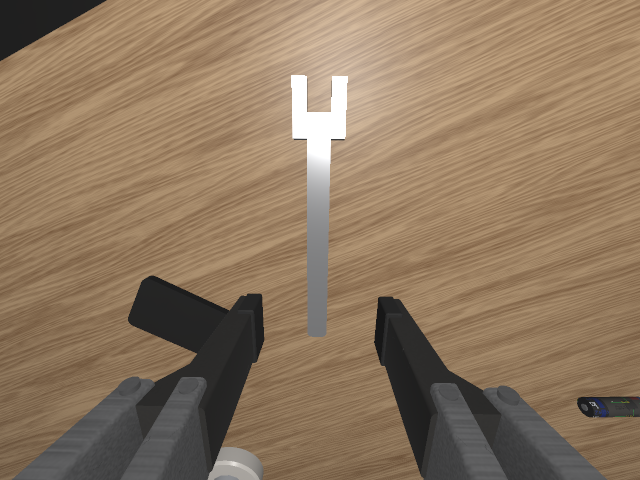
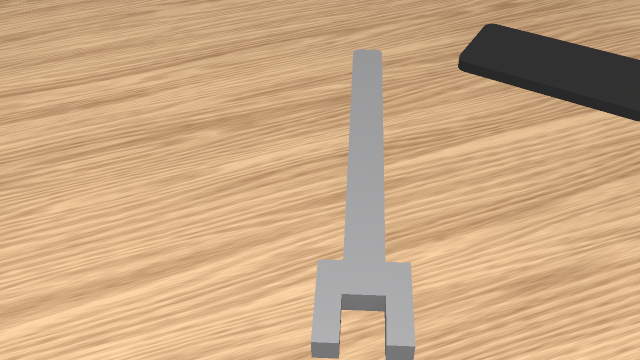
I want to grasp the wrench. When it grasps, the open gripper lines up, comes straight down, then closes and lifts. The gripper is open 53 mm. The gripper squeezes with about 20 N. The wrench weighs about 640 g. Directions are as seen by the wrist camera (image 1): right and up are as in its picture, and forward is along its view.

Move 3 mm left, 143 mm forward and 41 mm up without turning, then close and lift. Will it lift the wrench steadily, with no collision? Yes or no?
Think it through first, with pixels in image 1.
Open fingertips: (291, 236) and (342, 237)
Their height above the table: 3 mm
Way in: clear.
The fingers overlap it by 10 mm from their tips.
Width at the pads: 21 mm
Once gripped, the pads press on it head-on.
Weight: about 640 g
Center of mass: (318, 212), 27 mm horizontally from the middle of where it's gripped
The pads can hold that.
Answer: Yes

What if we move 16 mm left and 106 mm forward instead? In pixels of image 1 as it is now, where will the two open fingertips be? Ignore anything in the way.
(272, 280) and (331, 282)

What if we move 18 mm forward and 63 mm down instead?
(271, 422) and (368, 424)
